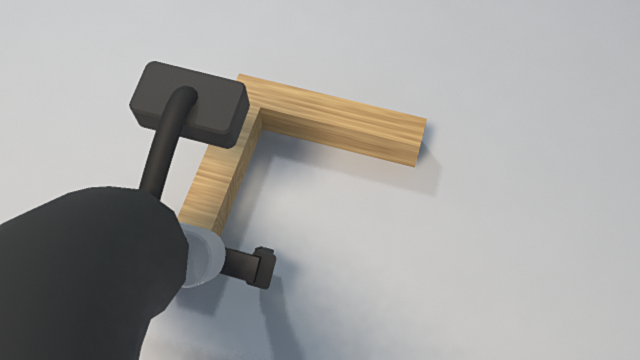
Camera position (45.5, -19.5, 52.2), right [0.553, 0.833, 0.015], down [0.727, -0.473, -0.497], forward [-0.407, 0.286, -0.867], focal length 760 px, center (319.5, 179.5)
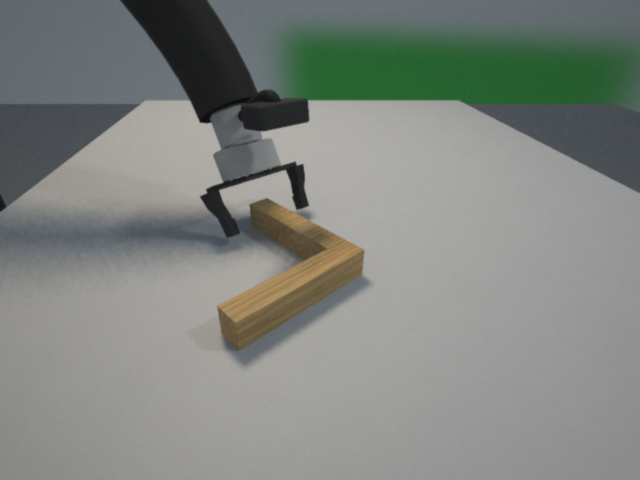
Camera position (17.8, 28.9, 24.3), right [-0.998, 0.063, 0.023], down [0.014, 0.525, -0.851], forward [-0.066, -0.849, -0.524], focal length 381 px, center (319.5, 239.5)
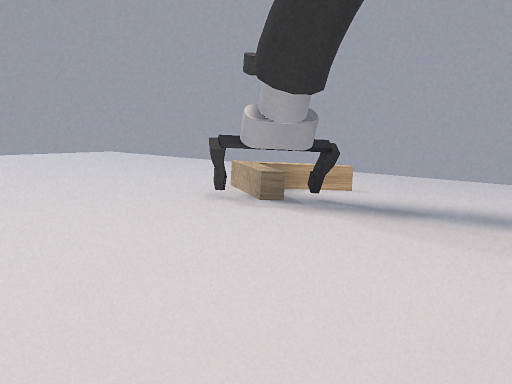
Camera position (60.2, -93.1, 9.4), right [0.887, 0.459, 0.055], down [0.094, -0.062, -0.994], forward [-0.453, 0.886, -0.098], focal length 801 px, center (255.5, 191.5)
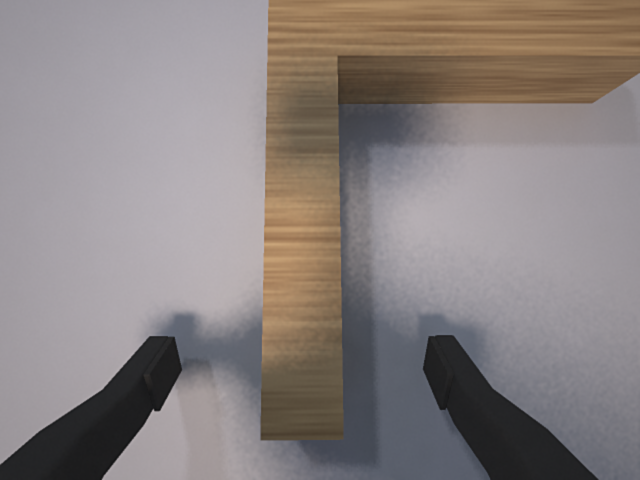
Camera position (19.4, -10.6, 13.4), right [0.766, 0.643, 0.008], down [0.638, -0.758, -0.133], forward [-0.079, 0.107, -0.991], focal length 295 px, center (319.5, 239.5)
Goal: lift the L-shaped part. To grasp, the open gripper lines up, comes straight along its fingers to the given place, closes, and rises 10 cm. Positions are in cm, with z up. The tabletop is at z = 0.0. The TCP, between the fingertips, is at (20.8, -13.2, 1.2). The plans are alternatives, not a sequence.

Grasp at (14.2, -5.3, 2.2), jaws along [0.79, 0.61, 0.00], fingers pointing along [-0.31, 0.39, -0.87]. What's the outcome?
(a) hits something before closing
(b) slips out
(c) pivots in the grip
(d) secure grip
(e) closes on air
d

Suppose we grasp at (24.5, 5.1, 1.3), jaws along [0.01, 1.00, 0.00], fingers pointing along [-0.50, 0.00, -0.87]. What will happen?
A finger catches its edge, and pushes it aside.

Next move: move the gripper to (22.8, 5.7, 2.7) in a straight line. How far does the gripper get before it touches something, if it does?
About 5.1 cm
